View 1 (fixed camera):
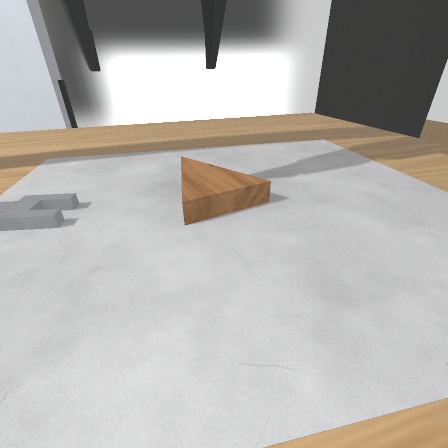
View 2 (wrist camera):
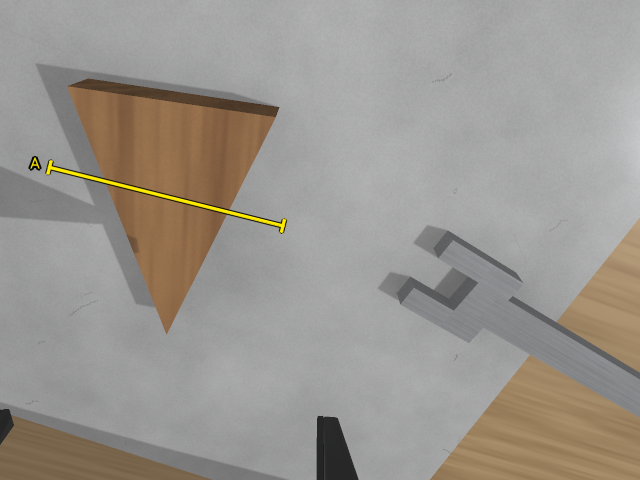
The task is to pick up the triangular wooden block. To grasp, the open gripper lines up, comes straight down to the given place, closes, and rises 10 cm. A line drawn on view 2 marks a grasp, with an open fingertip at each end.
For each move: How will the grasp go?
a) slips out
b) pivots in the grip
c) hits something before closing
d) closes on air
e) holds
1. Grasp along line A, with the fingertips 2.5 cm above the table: d
